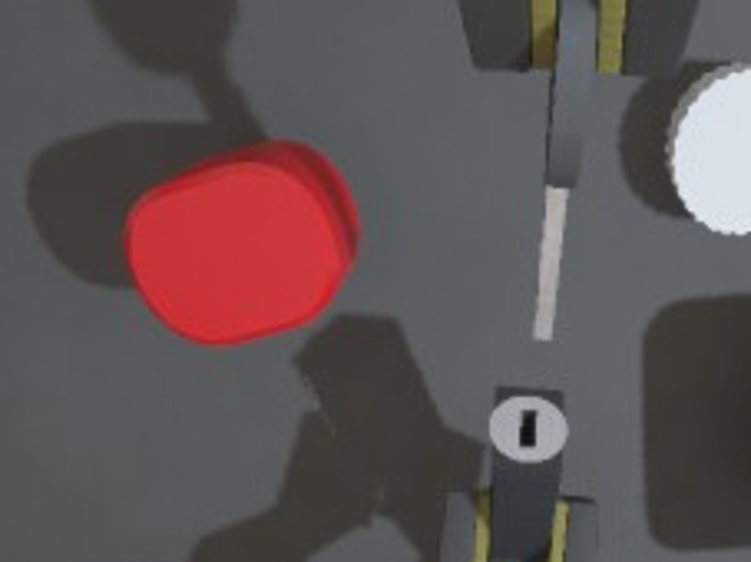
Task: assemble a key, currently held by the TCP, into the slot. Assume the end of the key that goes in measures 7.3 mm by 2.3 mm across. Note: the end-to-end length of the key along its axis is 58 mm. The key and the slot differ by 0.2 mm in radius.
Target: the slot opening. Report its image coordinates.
[528, 428]
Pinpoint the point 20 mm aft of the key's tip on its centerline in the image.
[553, 221]
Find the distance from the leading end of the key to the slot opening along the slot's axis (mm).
24.1
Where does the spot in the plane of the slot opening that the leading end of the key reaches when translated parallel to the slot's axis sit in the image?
[532, 434]
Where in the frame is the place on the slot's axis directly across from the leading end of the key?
[537, 327]
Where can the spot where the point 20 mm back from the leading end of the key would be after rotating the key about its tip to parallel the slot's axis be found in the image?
[553, 221]
